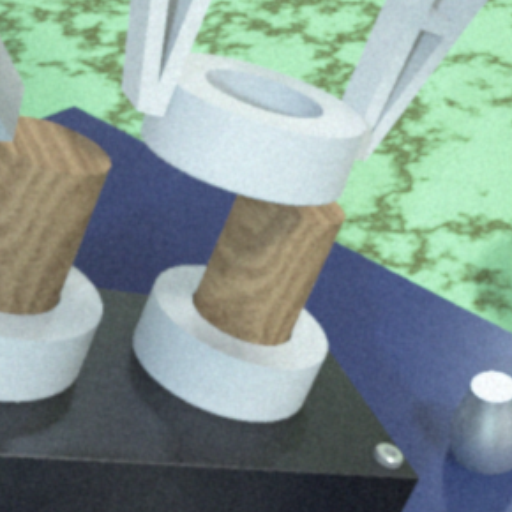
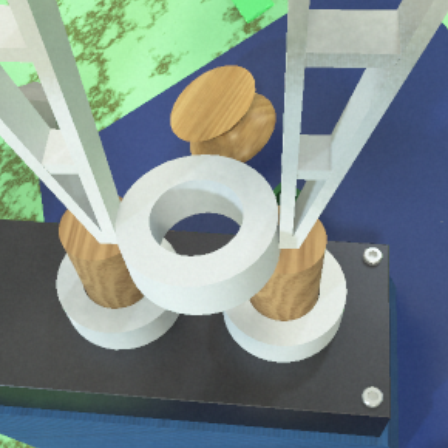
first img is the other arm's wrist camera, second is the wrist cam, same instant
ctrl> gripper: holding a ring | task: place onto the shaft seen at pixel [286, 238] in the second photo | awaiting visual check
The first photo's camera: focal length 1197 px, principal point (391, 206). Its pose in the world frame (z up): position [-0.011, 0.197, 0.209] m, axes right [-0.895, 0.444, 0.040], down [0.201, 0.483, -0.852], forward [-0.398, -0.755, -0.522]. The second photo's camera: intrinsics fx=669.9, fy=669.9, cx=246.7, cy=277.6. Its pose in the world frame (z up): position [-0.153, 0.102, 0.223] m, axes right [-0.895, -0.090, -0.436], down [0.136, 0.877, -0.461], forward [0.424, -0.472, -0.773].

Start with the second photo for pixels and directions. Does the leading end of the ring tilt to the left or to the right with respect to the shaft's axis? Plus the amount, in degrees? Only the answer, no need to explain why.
Right, 3°
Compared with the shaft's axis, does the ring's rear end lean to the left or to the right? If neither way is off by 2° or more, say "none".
Left
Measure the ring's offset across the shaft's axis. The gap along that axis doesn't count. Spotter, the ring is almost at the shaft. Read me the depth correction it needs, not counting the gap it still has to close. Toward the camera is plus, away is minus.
-7.5 mm
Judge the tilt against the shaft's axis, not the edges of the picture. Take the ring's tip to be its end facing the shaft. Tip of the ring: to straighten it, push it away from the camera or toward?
Away
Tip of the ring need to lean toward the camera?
No
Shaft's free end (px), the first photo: (295, 196)
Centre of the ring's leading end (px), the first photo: (243, 159)
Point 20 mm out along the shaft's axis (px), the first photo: (335, 107)
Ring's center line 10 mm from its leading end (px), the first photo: (260, 108)
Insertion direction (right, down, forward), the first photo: [-0.41, 0.86, 0.31]
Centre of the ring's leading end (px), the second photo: (203, 248)
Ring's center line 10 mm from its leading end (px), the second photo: (197, 224)
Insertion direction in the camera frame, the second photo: [0.02, 0.48, 0.88]
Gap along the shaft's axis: 0.91 cm
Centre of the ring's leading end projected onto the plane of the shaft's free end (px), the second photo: (206, 266)
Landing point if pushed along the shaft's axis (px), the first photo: (224, 203)
